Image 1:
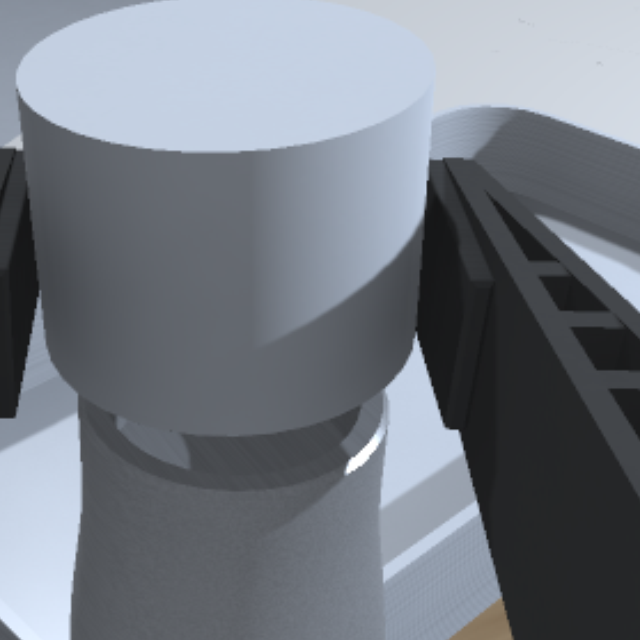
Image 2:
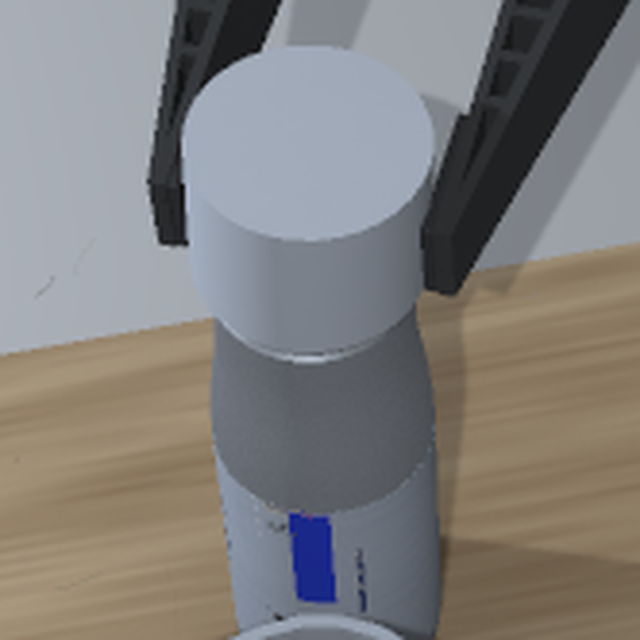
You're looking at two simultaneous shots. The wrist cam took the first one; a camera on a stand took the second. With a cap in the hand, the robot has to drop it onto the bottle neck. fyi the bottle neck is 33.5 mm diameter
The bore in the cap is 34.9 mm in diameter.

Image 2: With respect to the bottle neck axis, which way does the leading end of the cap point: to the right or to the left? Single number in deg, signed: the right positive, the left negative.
-2.1
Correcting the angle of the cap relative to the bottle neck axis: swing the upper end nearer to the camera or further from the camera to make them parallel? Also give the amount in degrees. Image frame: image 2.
further, 0.5 degrees
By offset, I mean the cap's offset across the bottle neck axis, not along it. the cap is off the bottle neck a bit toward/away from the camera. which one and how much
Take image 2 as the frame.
toward, 1.8 mm
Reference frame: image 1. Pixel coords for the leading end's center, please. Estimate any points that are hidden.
(228, 322)
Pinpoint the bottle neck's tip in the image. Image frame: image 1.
(232, 392)
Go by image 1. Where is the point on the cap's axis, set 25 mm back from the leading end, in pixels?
(224, 105)
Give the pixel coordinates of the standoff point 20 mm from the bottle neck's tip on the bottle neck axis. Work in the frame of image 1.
(237, 230)
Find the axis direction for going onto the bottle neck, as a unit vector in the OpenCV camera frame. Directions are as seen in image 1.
[0.01, 0.85, 0.52]
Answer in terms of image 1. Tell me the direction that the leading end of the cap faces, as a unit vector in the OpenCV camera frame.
[0.05, 0.85, 0.52]
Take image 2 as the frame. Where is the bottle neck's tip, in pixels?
(312, 277)
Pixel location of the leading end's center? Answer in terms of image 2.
(310, 256)
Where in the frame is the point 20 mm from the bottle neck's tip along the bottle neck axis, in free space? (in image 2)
(305, 200)
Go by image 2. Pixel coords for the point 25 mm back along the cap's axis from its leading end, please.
(308, 158)
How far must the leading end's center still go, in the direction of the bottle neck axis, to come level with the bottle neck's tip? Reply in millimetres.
7.9 mm
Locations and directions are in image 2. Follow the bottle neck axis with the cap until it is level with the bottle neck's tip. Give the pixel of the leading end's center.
(312, 285)
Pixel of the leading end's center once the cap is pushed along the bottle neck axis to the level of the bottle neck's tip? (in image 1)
(227, 382)
